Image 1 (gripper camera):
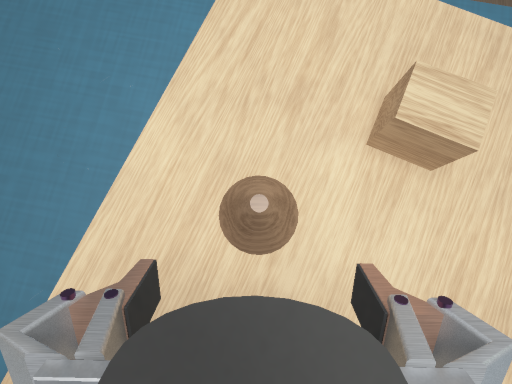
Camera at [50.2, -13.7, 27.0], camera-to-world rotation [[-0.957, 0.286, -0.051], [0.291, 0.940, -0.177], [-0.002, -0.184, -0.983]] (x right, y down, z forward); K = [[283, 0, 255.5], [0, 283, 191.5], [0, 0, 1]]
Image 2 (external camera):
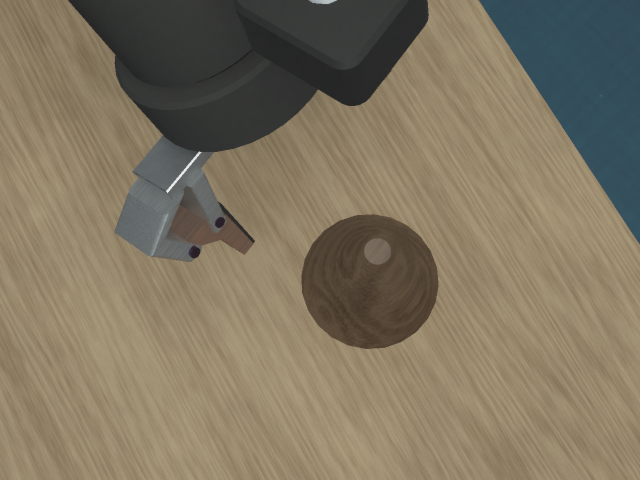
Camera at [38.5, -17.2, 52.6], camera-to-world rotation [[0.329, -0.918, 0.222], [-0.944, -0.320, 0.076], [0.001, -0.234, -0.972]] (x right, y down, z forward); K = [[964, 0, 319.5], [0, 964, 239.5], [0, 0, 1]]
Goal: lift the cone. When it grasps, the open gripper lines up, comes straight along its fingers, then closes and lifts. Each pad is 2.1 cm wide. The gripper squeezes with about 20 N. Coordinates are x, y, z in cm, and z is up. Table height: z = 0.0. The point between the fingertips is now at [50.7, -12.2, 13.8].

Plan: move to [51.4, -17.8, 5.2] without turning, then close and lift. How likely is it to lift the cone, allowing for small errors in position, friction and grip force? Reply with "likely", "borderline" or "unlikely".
borderline

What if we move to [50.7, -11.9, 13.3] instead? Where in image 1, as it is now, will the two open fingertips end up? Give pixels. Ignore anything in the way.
[164, 283] and [351, 287]

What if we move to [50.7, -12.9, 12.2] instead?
[166, 262] and [337, 265]

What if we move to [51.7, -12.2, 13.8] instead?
[136, 286] and [331, 290]

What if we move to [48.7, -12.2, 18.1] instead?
[175, 276] and [463, 282]
